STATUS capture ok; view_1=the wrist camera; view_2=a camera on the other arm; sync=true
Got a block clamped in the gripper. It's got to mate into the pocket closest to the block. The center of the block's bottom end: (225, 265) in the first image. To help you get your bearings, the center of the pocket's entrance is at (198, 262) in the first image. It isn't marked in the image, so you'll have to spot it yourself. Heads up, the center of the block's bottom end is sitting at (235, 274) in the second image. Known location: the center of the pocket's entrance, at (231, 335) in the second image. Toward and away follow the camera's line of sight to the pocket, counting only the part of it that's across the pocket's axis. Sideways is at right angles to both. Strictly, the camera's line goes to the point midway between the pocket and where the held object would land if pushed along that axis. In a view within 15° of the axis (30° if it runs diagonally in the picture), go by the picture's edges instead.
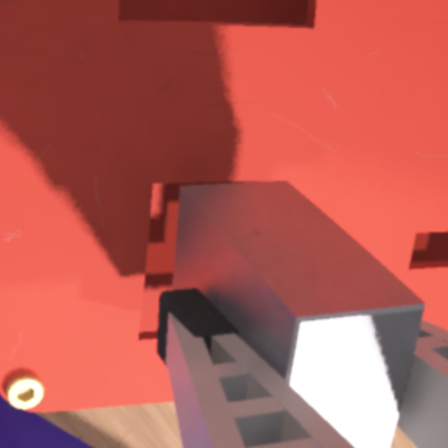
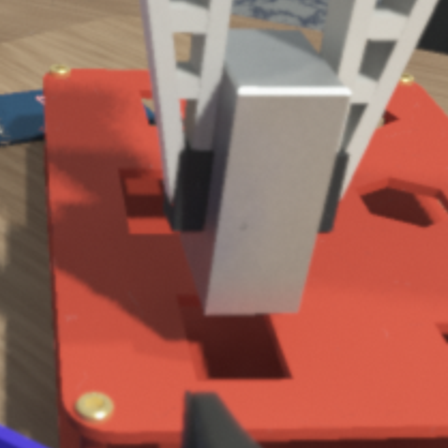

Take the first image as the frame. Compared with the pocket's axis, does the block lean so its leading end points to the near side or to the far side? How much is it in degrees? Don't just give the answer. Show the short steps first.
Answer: If it were straight, the block would be seen about 34° from end-on
It's seen about 34° from end-on
Its rear end leans 34 - 34 = 0°
So: 0°
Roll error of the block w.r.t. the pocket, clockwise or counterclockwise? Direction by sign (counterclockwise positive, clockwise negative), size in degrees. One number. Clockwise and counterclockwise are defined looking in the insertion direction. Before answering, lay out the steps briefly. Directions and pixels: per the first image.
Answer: Across its leading end, its midline runs from (175, 269) to (272, 261)
Matched to the pocket, that would run from (175, 268) to (272, 262)
So it's rolled about 2° counterclockwise
So: 2
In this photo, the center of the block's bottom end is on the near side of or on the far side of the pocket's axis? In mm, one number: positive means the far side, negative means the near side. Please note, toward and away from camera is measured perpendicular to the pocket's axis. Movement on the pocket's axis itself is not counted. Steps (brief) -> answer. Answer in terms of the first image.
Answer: The first image: leading end at (225, 265), pocket at (198, 262)
The second image: leading end at (235, 274), pocket at (231, 335)
Let g be the gap along the axis, d the offset away from the first image's camera, and s the offset to the right in the first image
s ≈ 3.2 mm
In the first image it looks 3.0 mm out along the axis: 0.55 g + 0.84 d - 0.02 s = 3.0
In the second image it looks 11.8 mm out along the axis: 0.82 g - 0.3 d + 0.49 s = 11.8
Solving: g = 11.1 mm, d = -3.6 mm
So: -3.6
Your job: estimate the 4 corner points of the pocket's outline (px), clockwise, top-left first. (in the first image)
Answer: (153, 183), (258, 180), (236, 333), (138, 340)
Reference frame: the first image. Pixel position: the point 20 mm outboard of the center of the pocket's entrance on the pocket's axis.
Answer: (241, 319)
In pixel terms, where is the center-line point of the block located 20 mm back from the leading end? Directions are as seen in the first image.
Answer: (275, 327)
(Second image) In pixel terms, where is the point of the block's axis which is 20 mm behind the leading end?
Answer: (251, 179)
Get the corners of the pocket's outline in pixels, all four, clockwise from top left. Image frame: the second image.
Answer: (175, 294), (262, 294), (293, 379), (196, 381)
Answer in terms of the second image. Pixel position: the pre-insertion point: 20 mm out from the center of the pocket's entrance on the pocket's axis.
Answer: (247, 247)
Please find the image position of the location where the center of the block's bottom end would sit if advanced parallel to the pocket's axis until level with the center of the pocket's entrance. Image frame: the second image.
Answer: (227, 321)
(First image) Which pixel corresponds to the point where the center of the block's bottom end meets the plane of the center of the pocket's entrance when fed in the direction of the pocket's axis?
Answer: (201, 236)
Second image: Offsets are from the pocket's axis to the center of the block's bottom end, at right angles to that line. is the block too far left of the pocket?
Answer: yes
